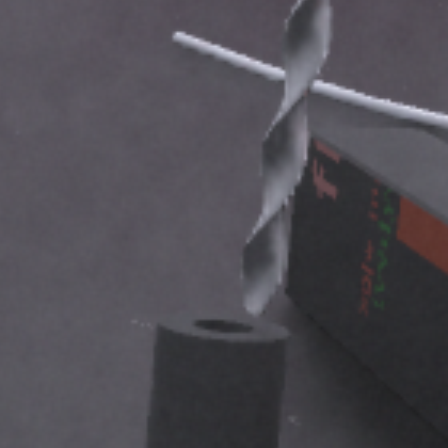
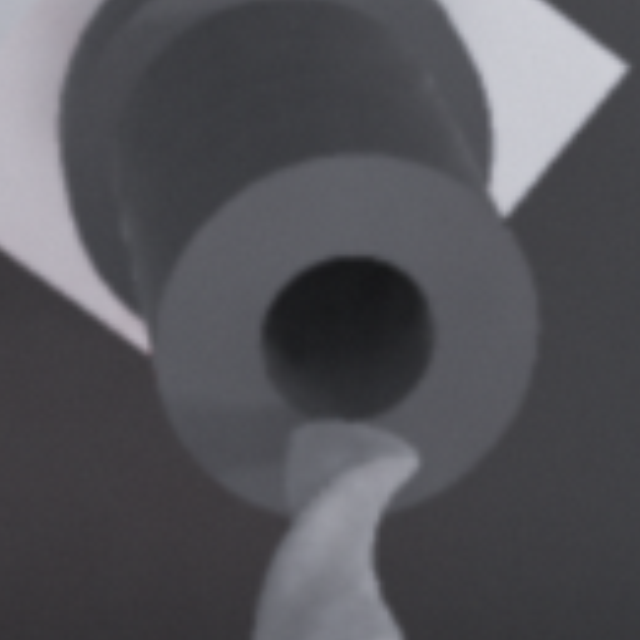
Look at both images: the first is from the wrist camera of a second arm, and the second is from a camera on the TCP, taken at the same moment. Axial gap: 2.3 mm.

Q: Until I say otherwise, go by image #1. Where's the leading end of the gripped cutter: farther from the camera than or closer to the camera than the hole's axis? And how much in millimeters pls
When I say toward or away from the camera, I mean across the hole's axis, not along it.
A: Farther, 1.1 mm
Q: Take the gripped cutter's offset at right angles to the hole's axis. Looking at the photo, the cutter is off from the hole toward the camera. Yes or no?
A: No
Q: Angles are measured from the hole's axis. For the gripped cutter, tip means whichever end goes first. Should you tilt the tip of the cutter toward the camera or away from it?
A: toward
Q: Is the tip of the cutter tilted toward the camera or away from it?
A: away
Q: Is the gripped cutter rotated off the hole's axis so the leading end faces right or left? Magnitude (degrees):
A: Left, 5 deg
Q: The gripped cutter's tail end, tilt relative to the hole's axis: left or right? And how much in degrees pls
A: Right, 5 deg
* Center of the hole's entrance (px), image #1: x=223, y=326
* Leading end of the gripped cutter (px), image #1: x=254, y=306
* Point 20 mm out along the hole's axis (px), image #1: x=241, y=139
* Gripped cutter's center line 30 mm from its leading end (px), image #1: x=306, y=35
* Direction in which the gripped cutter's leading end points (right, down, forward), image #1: [-0.17, 0.84, 0.51]
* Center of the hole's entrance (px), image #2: x=348, y=339
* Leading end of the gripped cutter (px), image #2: x=353, y=451
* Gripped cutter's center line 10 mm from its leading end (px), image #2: x=334, y=592
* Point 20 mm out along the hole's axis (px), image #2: x=452, y=624
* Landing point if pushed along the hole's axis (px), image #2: x=343, y=421
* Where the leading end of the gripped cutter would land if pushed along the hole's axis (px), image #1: x=252, y=327
